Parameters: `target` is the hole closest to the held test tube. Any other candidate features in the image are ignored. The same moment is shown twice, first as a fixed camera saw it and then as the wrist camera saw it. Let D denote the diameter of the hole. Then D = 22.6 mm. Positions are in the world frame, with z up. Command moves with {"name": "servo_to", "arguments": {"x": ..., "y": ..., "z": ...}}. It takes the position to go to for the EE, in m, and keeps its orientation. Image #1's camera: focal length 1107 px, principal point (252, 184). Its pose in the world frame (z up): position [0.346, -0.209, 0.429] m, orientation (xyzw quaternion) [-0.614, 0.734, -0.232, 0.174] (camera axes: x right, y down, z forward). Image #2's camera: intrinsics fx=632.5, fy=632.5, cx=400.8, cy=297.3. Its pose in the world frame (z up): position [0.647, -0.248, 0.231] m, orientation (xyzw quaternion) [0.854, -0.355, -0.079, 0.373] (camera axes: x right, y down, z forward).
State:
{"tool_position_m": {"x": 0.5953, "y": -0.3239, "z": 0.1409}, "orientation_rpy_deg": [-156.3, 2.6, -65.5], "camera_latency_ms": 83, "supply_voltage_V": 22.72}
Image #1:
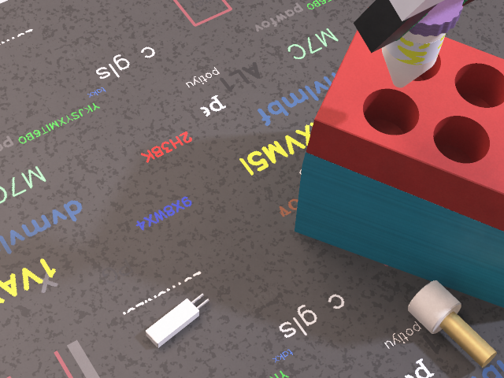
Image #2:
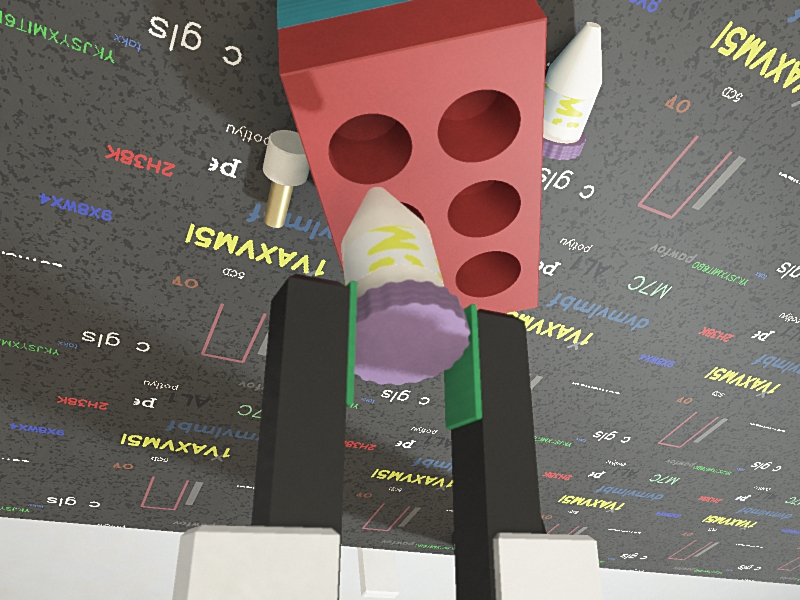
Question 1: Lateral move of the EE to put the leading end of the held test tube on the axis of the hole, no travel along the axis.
{"name": "servo_to", "arguments": {"x": 0.5953, "y": -0.3248, "z": 0.1408}}

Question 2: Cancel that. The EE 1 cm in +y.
{"name": "servo_to", "arguments": {"x": 0.5953, "y": -0.3139, "z": 0.1409}}
